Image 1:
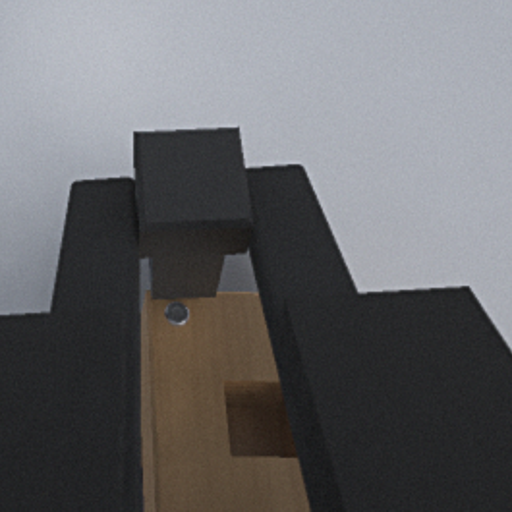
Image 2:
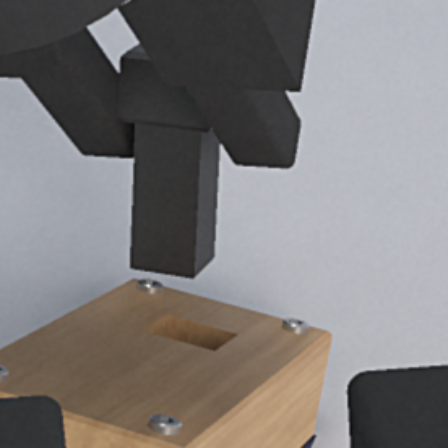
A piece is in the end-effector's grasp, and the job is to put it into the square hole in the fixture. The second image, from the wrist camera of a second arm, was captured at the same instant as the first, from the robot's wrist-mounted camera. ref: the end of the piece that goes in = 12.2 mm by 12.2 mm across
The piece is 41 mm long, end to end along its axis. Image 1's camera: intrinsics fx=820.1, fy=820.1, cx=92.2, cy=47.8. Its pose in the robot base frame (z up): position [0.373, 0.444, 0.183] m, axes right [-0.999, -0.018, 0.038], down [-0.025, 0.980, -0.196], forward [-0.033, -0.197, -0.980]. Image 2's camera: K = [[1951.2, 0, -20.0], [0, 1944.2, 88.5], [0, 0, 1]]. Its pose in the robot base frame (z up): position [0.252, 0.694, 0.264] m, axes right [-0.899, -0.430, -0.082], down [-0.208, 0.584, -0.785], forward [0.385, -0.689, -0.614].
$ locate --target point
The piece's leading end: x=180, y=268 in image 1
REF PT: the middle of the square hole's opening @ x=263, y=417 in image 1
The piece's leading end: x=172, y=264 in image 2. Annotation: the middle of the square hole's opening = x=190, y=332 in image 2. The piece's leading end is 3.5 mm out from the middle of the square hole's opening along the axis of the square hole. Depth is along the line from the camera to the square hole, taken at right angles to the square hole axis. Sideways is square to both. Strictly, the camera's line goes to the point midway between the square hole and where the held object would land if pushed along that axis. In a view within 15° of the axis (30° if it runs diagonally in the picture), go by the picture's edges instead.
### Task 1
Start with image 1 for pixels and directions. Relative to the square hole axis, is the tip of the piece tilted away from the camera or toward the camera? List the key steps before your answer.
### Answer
If it were straight, the piece would be seen about 28° from end-on
It's seen about 20° from end-on
Its rear end leans 28 - 20 = 8° toward the camera, so its tip points away from the camera
=> Away

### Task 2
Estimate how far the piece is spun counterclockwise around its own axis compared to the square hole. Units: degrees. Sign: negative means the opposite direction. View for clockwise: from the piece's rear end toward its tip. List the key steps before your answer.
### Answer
Across its tip, its midline runs from x=149, y=269 to x=212, y=266
Matched to the square hole, that would run from x=149, y=268 to x=212, y=267
So it's rolled about 2° counterclockwise
=> 2

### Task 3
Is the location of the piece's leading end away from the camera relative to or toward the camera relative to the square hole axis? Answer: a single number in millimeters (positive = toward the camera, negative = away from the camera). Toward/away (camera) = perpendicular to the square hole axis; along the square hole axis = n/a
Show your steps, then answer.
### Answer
Image 1: tip at x=180, y=268, square hole at x=263, y=417
Image 2: tip at x=172, y=264, square hole at x=190, y=332
Let g be the gap along the axis, d the offset away from image 1's camera, and s the offset to the right in image 1
s ≈ -23.5 mm
In image 1 it looks 13.5 mm out along the axis: 0.38 g + 0.91 d + 0.18 s = 13.5
In image 2 it looks 11.5 mm out along the axis: 0.96 g + 0.21 d - 0.19 s = 11.5
Solving: g = 3.4 mm, d = 18.1 mm
=> -18.1

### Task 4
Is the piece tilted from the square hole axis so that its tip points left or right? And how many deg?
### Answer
Right, 2°

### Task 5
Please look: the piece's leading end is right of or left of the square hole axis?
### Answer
Left

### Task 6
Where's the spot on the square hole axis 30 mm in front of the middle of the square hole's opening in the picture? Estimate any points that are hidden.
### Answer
x=303, y=350

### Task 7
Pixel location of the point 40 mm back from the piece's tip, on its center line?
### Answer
x=191, y=176

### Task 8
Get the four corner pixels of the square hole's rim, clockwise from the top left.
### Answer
x=223, y=380, x=293, y=381, x=305, y=457, x=230, y=456

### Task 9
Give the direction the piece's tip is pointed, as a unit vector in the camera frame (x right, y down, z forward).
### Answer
[0.05, 0.57, 0.82]

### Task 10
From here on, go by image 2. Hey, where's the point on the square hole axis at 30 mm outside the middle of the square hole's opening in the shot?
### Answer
x=222, y=159

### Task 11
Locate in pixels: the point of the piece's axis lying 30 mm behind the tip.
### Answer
x=179, y=104

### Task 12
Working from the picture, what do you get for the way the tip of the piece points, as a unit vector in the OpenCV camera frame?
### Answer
[-0.02, 0.97, 0.25]

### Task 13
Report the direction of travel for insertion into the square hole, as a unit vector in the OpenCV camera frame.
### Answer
[-0.15, 0.97, 0.18]

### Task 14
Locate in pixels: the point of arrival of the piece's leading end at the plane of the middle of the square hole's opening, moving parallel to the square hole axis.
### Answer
x=169, y=282

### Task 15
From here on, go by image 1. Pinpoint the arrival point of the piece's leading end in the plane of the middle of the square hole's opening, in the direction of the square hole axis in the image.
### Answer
x=178, y=276

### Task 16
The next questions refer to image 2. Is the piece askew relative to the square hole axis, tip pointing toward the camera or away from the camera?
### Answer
Away
